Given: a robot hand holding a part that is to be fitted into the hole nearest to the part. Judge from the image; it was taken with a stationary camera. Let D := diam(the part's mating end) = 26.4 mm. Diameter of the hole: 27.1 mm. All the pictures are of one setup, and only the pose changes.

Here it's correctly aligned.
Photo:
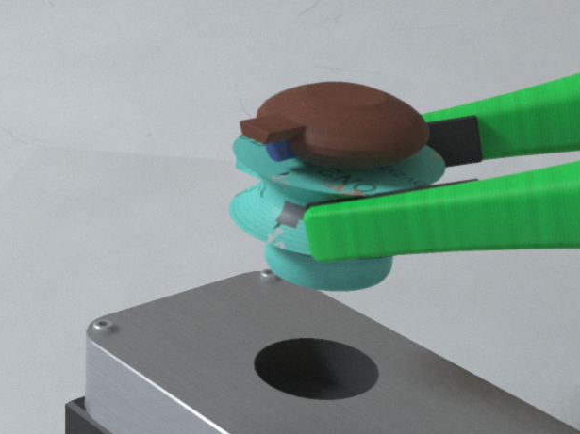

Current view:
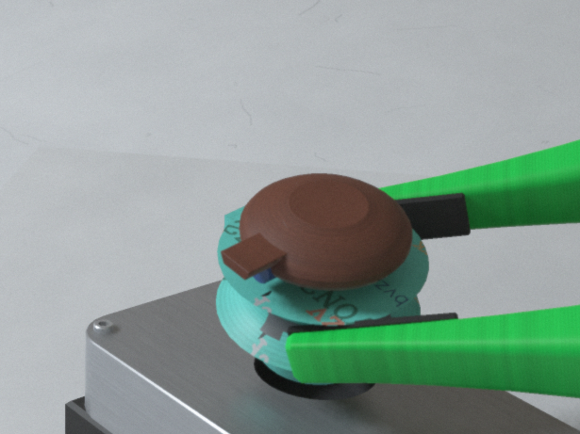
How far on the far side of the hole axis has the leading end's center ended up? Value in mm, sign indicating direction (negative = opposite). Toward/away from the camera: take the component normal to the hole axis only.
-2
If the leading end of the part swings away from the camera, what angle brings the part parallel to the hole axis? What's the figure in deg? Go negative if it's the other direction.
-14
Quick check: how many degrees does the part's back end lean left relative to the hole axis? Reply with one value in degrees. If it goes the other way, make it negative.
0
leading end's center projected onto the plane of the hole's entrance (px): x=311, y=371
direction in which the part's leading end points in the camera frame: [-0.07, 0.74, 0.67]

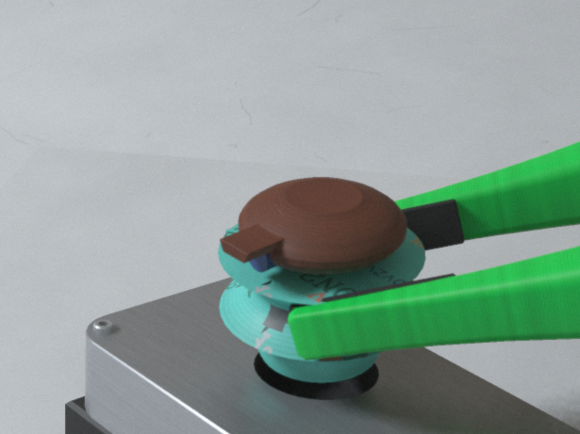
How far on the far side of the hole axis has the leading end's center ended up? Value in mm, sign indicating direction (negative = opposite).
0
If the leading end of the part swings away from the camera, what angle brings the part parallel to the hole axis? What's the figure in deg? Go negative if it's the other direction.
-5
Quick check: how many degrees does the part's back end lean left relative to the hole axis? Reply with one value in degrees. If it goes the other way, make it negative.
4
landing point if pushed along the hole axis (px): x=317, y=367
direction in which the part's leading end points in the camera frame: [-0.02, 0.84, 0.55]

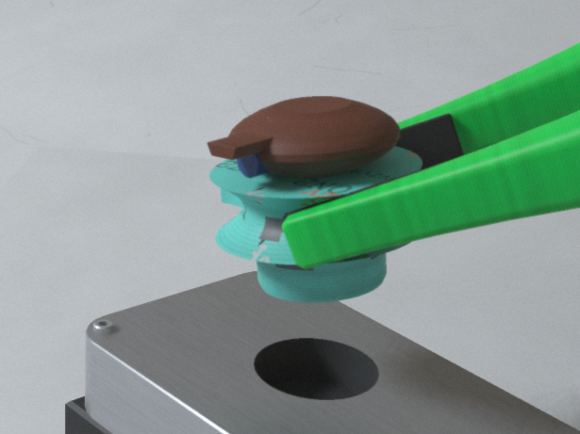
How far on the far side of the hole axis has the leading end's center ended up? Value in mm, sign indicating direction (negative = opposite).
-3
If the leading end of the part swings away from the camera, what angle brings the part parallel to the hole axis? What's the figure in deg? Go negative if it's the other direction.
5
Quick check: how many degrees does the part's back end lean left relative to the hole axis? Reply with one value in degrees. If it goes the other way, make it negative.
9
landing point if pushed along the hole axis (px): x=312, y=373
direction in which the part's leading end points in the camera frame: [0.06, 0.92, 0.39]

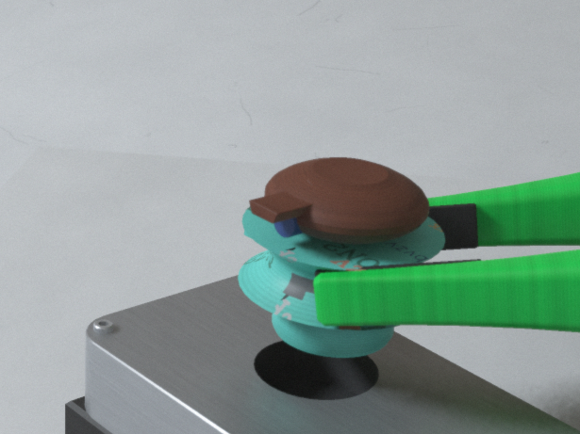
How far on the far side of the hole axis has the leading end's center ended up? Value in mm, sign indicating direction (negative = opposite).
5
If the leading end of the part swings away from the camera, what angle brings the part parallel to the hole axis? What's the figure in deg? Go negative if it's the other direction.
0
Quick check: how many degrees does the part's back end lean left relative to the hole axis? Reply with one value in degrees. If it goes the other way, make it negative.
0
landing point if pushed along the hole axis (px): x=329, y=358
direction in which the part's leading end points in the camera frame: [-0.09, 0.88, 0.47]

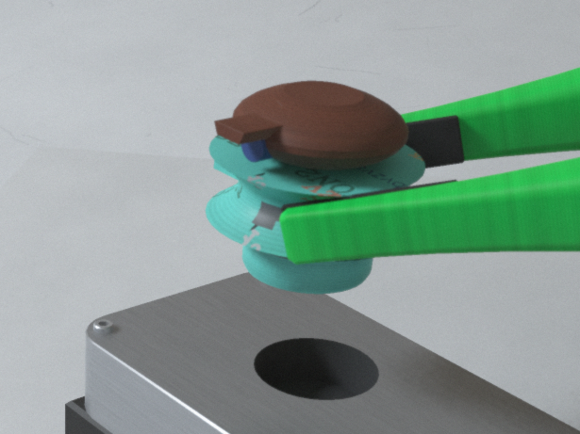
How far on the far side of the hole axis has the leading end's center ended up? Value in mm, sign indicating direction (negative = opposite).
-4
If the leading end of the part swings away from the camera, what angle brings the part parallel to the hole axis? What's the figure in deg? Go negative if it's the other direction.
0
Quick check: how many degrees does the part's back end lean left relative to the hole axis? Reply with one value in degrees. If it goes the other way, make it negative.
0
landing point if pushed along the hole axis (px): x=295, y=374
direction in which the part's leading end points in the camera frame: [-0.09, 0.88, 0.47]

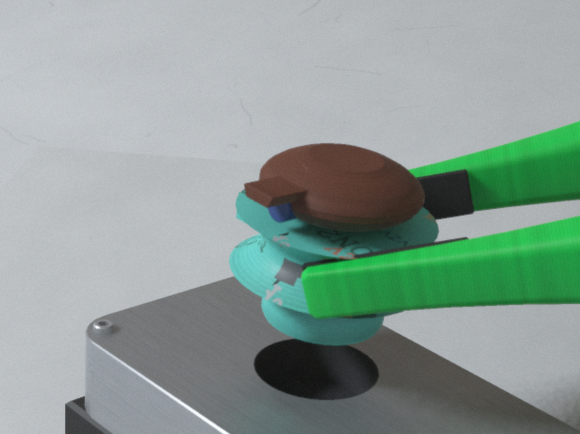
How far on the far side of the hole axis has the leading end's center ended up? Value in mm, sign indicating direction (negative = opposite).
4
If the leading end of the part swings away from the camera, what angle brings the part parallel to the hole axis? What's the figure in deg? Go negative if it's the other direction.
-1
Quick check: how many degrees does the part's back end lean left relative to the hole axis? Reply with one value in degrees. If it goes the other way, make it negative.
-2
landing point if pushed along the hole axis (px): x=317, y=357
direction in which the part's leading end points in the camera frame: [-0.13, 0.87, 0.48]

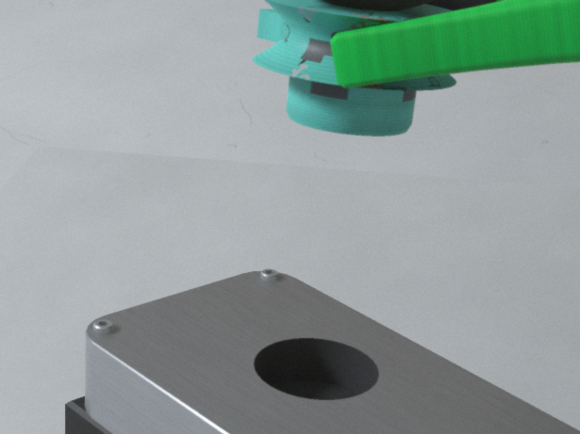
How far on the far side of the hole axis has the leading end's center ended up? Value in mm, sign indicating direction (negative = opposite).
17
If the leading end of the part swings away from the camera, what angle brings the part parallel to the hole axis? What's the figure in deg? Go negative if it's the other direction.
7
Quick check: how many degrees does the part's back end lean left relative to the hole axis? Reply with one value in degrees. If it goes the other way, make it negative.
-1
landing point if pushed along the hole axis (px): x=325, y=332
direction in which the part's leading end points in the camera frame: [-0.11, 0.93, 0.36]
